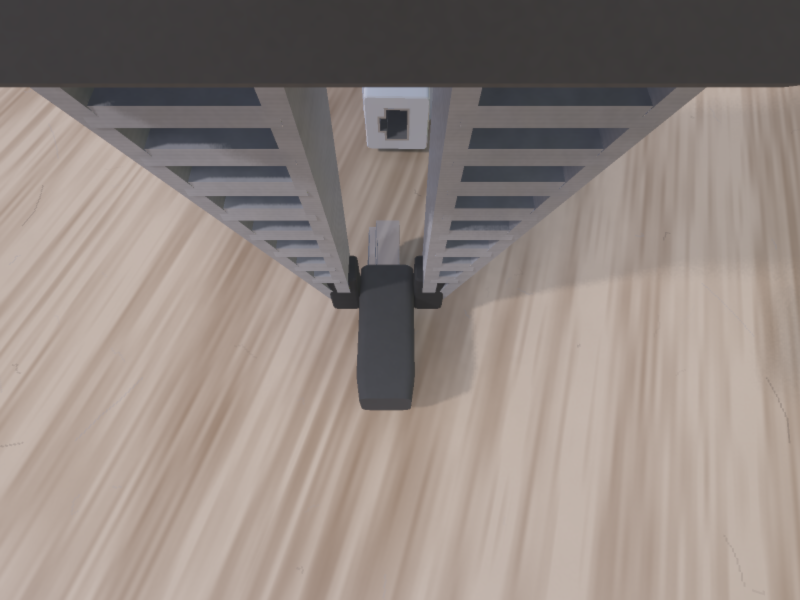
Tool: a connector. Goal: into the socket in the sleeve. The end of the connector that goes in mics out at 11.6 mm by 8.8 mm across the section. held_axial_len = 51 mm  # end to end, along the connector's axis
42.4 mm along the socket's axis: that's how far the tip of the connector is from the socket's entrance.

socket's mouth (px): (396, 124)
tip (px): (388, 231)
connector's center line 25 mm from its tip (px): (387, 308)
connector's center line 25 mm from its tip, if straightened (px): (384, 307)
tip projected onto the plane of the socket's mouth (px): (392, 128)
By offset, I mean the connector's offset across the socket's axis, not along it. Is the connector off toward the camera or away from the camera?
away from the camera
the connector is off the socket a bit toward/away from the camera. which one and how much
away, 1.6 mm
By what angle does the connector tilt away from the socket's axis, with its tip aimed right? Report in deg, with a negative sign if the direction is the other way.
-1
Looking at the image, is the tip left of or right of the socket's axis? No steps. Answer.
left
